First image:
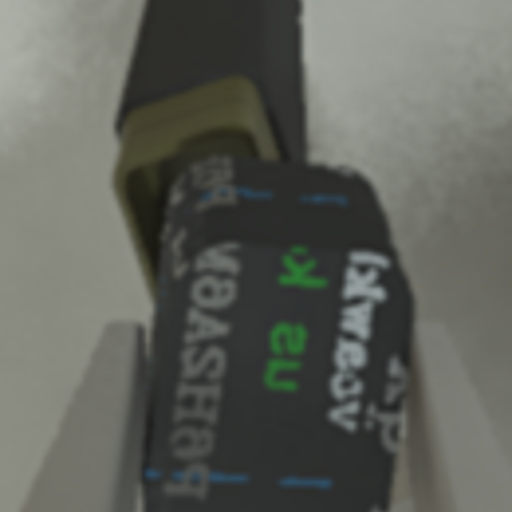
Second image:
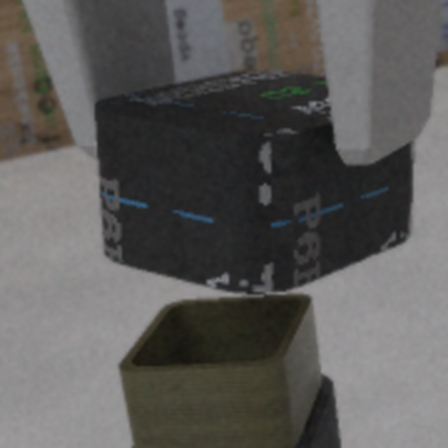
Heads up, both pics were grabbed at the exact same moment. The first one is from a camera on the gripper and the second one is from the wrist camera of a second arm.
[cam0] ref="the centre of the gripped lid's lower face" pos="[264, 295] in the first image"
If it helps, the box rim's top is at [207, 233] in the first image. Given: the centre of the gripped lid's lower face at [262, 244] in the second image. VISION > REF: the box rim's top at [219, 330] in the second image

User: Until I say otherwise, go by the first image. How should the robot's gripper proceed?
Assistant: Tilt the gripped lid's tail end 6° left and 3° away from the camera, pivoting on its leading end. Roll it 27° counterclockwise, as seen from its tail end. Shift the gripped lid 6.6 mm left. Then push it straight on.

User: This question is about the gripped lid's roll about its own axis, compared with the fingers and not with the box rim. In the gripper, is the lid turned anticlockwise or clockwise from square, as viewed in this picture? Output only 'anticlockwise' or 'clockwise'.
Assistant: clockwise

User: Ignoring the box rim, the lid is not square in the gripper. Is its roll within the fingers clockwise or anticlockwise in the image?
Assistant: Clockwise

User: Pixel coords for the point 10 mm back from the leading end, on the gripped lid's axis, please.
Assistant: [275, 367]

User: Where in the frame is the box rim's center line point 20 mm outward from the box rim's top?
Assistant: [195, 375]

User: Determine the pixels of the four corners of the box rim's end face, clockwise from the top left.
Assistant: [105, 165], [247, 116], [310, 301], [168, 349]

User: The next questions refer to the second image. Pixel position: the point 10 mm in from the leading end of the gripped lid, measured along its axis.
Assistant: [260, 147]

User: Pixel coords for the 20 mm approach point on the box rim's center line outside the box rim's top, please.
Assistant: [191, 145]

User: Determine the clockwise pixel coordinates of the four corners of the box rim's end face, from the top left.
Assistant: [167, 300], [315, 292], [280, 364], [111, 373]

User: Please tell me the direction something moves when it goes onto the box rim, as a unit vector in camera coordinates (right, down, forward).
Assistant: [0.09, 0.91, 0.41]

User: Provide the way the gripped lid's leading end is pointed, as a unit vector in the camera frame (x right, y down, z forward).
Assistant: [-0.03, 0.91, 0.42]

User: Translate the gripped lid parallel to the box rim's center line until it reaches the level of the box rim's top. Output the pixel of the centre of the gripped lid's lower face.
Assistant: [274, 333]

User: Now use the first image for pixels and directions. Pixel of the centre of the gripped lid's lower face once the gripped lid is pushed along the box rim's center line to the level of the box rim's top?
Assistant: [265, 231]
